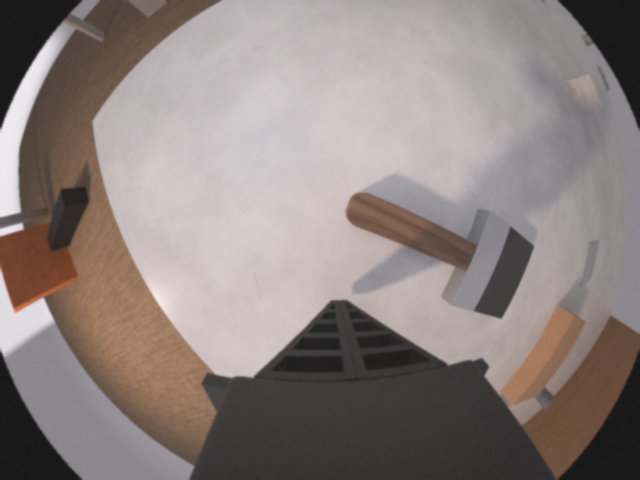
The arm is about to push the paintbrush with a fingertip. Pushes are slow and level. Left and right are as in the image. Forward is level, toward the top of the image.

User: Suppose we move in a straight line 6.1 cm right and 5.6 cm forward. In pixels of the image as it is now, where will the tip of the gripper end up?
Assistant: (443, 210)

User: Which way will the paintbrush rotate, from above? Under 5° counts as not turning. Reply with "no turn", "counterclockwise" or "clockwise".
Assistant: clockwise

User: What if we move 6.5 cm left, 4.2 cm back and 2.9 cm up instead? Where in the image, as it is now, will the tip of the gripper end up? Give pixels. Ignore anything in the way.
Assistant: (230, 380)

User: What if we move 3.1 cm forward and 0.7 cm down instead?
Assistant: (339, 251)
